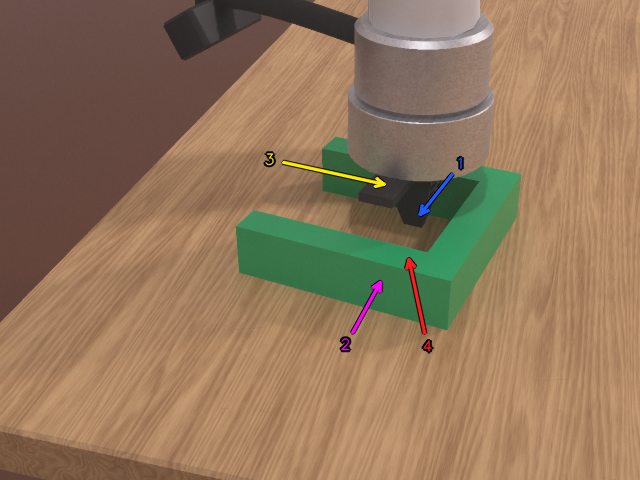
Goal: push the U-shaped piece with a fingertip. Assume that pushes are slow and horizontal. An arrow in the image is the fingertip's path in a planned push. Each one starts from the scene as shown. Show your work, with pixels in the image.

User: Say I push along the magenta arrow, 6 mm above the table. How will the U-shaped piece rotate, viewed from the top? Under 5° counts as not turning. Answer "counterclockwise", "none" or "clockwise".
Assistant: Center of mass: (406, 226)
Path: (352, 332) to (380, 282)
Looking along the push, its line passes 1 mm left of the center of mass.
That leaves almost no lever to turn it.
Answer: none

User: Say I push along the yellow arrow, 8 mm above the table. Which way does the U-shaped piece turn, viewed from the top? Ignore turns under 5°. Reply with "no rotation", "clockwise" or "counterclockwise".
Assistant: Center of mass: (406, 226)
Path: (283, 162) to (383, 184)
Looking along the push, its line passes 55 mm left of the center of mass.
Pushing on the left turns it clockwise.
Answer: clockwise
